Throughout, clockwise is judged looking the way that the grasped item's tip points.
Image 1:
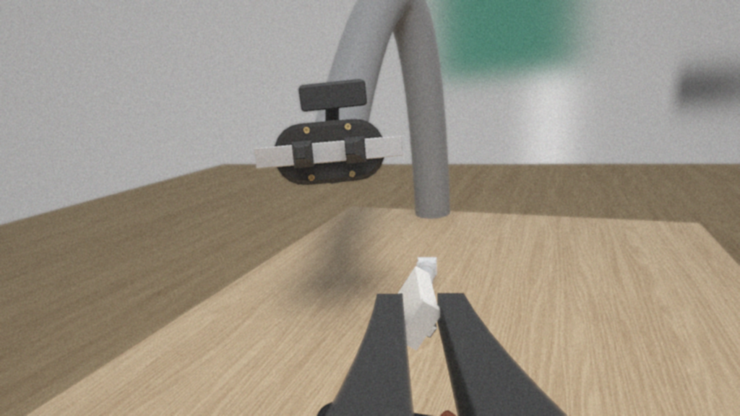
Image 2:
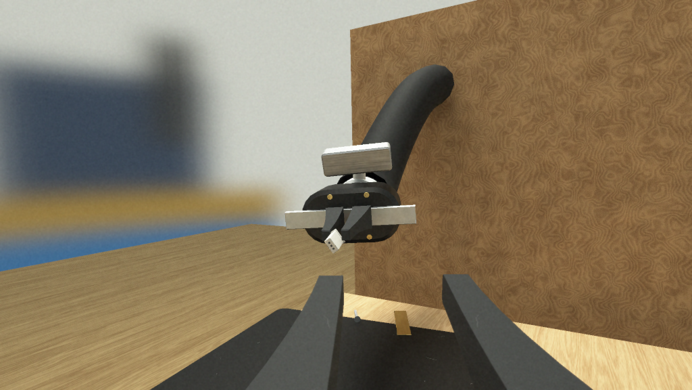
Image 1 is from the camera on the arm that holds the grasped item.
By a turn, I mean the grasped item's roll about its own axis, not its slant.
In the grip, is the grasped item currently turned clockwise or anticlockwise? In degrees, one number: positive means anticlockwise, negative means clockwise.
-32
